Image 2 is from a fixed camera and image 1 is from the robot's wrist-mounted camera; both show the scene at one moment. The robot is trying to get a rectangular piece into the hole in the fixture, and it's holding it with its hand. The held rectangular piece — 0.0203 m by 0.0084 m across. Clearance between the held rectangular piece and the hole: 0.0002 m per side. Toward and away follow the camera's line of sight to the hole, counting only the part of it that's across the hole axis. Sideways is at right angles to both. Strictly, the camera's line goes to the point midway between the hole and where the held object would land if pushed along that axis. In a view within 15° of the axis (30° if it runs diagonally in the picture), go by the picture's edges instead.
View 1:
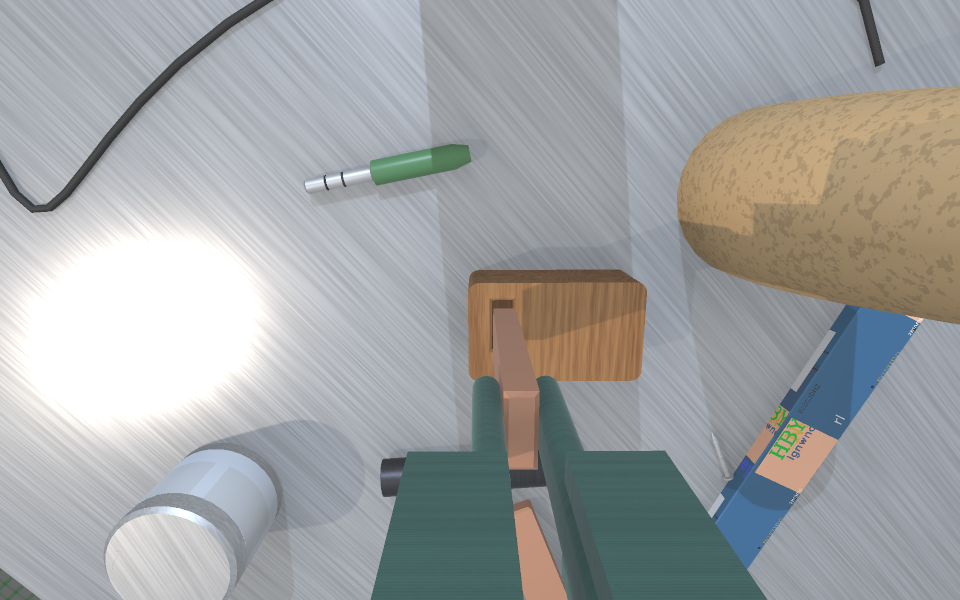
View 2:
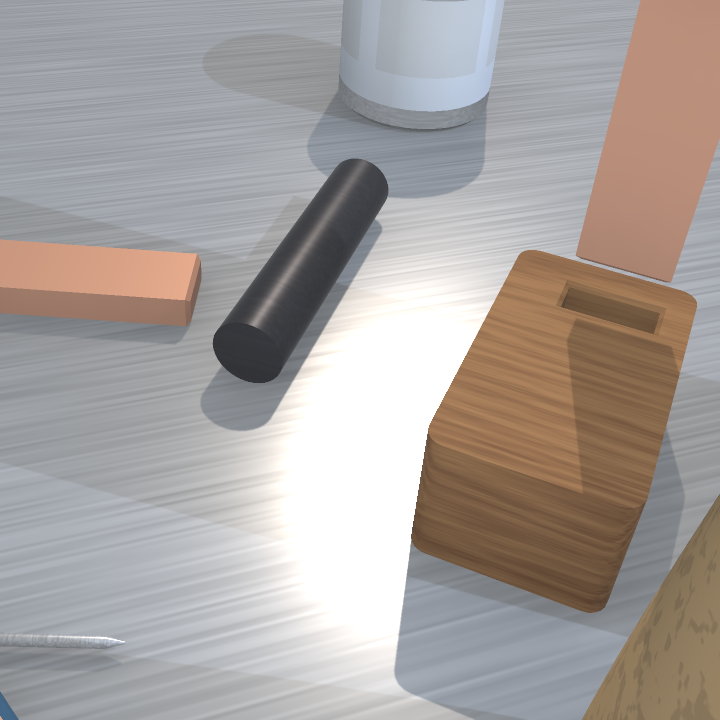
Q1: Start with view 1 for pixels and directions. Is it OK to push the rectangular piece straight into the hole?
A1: Yes. It's lined up and straight, so guide it straight in.
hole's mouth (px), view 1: (502, 325)
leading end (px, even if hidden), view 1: (503, 333)
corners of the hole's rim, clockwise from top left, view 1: (491, 300), (513, 300), (513, 349), (491, 349)
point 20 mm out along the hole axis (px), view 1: (505, 339)
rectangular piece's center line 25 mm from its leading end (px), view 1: (507, 353)
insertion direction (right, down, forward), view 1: [0.00, -0.24, 0.97]
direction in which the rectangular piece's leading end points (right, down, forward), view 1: [0.00, -0.24, 0.97]
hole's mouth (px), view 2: (611, 307)
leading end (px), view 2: (625, 262)
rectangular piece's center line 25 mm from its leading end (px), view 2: (656, 158)
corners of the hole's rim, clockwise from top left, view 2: (570, 283), (661, 309), (654, 331), (561, 304)
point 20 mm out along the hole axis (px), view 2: (633, 230)
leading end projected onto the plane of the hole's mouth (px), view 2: (612, 307)
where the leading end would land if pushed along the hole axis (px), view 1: (502, 325)
